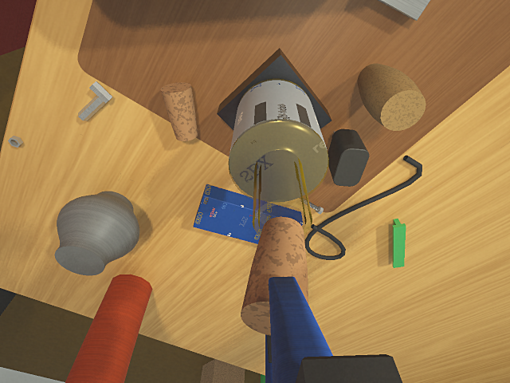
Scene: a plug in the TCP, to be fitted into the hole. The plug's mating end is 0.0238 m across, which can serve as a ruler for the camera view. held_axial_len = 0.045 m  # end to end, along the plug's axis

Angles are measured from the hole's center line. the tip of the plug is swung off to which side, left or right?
right

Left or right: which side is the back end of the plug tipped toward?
Left
